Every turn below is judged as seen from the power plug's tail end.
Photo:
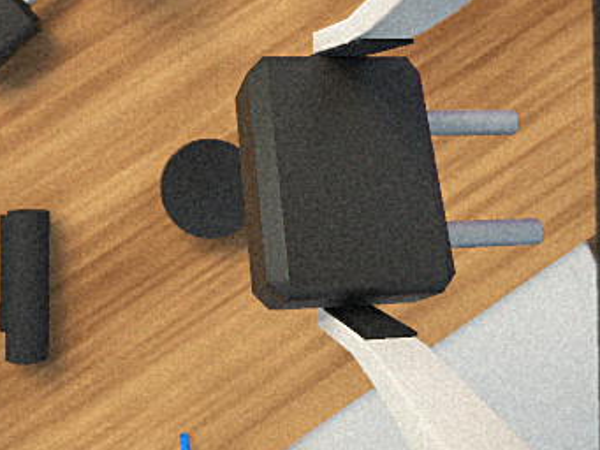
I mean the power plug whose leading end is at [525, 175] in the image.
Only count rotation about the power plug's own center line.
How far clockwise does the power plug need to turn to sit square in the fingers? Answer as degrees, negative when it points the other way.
20

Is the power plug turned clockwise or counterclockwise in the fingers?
Counterclockwise
